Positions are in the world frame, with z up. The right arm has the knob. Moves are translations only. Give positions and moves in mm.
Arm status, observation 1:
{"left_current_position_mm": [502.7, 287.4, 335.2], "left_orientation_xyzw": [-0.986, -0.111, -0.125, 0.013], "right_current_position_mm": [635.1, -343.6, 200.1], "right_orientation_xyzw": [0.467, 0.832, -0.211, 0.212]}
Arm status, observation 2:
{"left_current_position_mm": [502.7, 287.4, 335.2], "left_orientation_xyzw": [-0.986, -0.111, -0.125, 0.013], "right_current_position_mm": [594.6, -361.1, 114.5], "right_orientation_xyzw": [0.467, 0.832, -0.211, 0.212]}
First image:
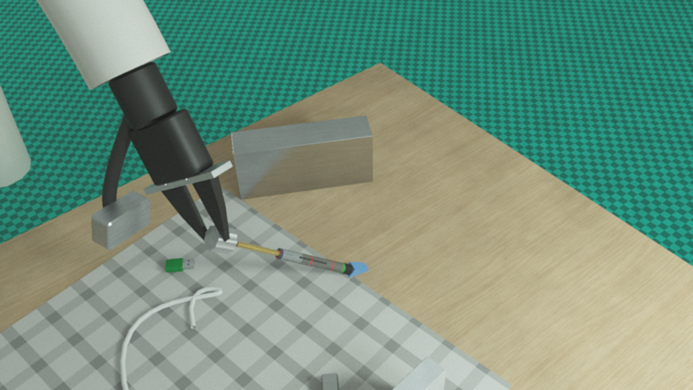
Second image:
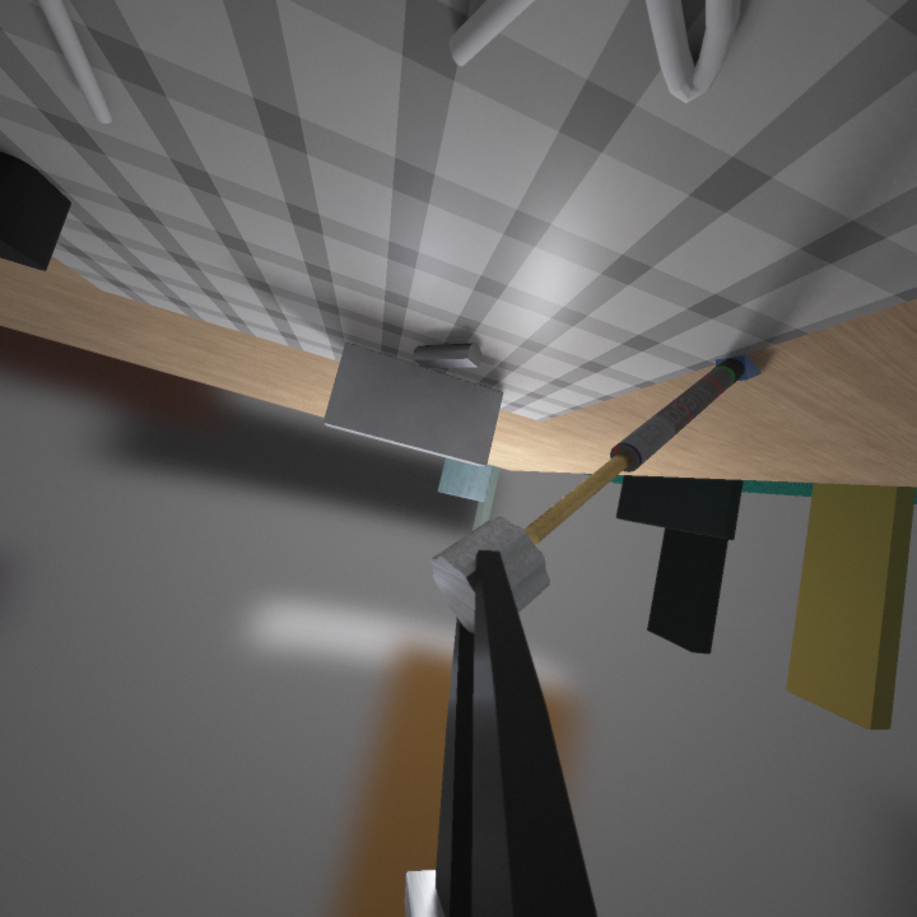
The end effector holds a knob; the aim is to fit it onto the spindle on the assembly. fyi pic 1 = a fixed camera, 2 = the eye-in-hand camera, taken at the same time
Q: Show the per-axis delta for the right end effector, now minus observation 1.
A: [-40.5, -17.5, -85.6]
